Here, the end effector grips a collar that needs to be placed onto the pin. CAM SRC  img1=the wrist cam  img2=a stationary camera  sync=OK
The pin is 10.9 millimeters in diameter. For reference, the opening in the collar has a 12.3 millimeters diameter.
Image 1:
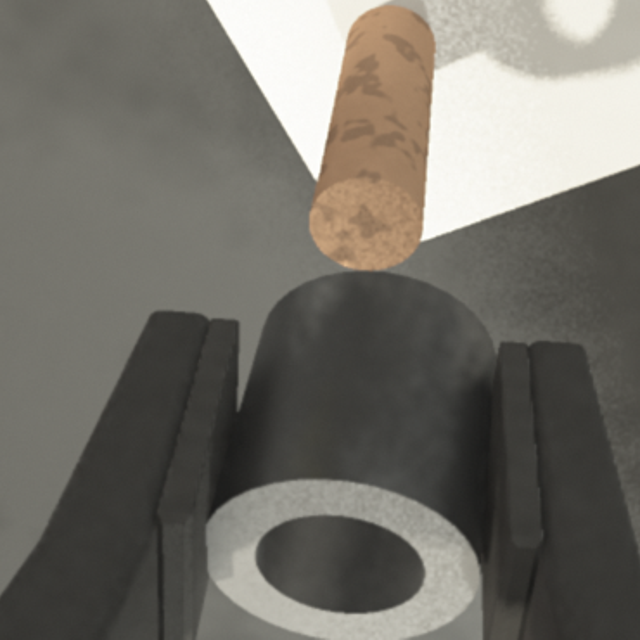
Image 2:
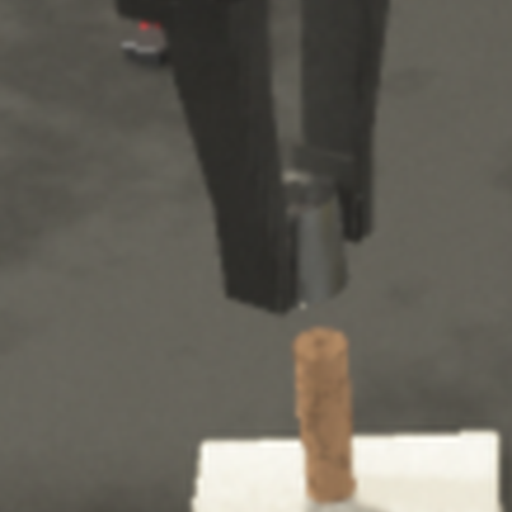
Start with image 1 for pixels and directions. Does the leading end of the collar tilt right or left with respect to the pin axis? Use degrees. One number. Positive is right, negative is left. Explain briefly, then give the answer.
Leading end at (379, 353)
20 mm back along its center line: (340, 563)
If it were straight, that would be at (358, 545)
The difference has a component of 15.7 px left
At about 14.04 px/mm, that's 15.7 / 14.04 = 1.1 mm
Its tail end leans asin(1.1 / 20) = 3° that way, so its leading end points right
=> 3

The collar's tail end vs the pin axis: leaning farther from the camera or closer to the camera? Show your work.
If it were straight, the collar would be seen about 42° from end-on
It's seen about 49° from end-on
Its tail end leans 49 - 42 = 7° farther from the camera, so its leading end points closer to the camera
=> Farther

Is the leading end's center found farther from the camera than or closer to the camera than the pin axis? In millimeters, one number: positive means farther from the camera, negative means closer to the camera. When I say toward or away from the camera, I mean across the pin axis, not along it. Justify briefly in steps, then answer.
Image 1: leading end at (379, 353), pin at (366, 225)
Image 2: leading end at (299, 285), pin at (320, 344)
Let g be the gap along the axis, d the offset away from image 1's camera, and s the offset to the right in image 1
s ≈ 2.5 mm
In image 1 it looks 10.7 mm out along the axis: 0.59 g + 0.81 d - 0.01 s = 10.7
In image 2 it looks -3.1 mm across the axis (right is positive): -0.81 d - 0.59 s = -3.1
Solving: g = 15.4 mm, d = 2.0 mm
=> 2.0

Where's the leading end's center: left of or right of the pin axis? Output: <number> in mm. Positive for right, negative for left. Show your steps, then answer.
Leading end at (379, 353), pin at (366, 225)
Gap along the axis ≈ 15.3 mm
Pushed straight on, it lands at (390, 245)
Its miss has a component of 26.2 px right
Scale that way ≈ 10.48 px/mm
Offset = 26.2 / 10.48 = 2.5 mm
=> 2.5
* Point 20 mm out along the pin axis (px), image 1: (346, 371)
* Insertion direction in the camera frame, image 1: [0.00, -0.52, 0.86]
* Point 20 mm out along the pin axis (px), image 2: (313, 262)
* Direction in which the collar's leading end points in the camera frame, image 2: [0.09, 0.90, 0.42]
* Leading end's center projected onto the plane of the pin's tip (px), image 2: (304, 347)

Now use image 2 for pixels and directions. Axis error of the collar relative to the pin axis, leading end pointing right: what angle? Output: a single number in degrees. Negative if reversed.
3

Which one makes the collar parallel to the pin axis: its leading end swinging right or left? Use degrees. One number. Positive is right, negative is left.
-3

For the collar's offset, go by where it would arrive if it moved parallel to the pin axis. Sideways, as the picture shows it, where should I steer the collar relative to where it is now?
Further right
